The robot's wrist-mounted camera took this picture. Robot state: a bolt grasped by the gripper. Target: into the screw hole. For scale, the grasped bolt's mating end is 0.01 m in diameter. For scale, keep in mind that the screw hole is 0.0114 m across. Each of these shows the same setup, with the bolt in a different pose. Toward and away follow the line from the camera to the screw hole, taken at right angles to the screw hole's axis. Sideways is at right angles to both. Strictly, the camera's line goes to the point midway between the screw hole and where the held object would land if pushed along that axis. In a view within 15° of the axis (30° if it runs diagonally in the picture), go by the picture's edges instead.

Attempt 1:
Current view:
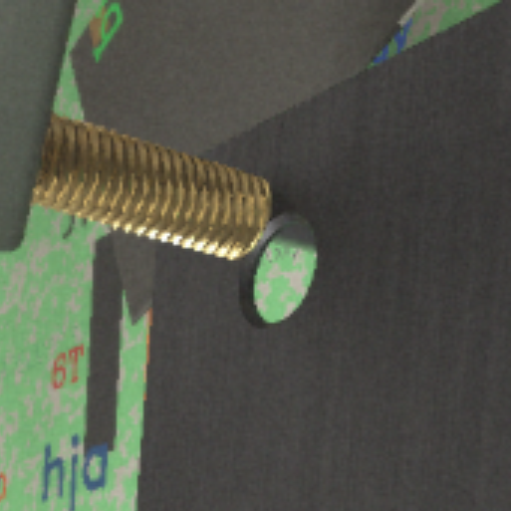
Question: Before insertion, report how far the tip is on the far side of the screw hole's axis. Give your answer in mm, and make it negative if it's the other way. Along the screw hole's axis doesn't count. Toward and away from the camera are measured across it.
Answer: +7.7

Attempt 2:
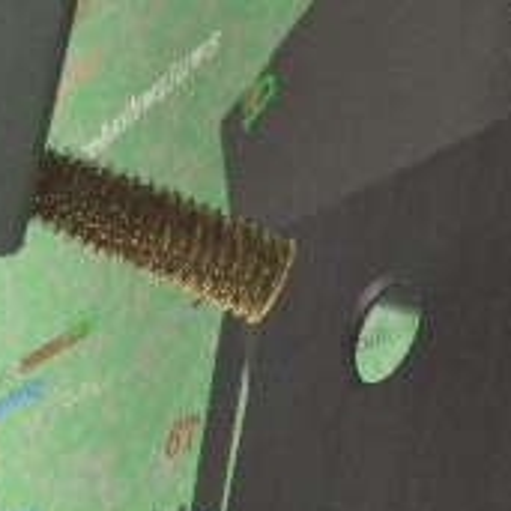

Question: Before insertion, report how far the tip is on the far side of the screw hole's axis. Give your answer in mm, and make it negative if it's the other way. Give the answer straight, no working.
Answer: +3.8

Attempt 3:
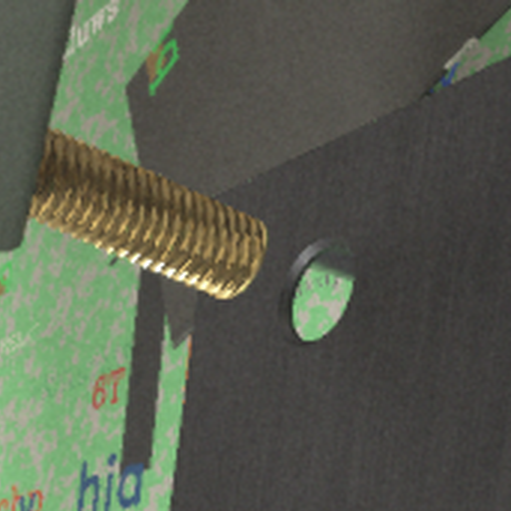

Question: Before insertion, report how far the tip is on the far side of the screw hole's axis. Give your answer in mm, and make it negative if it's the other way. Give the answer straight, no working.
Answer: +1.7

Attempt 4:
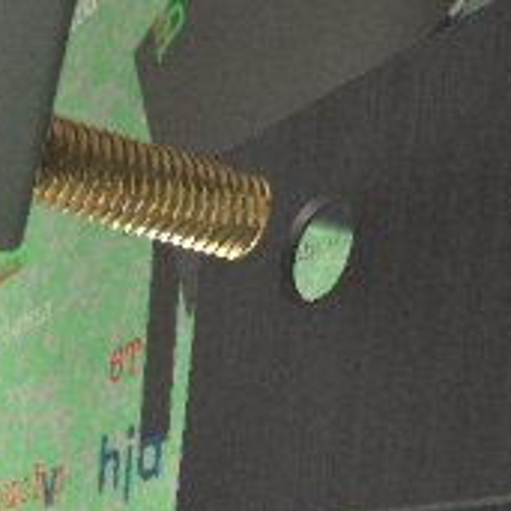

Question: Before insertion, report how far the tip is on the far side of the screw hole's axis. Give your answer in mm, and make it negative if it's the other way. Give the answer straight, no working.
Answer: +4.3
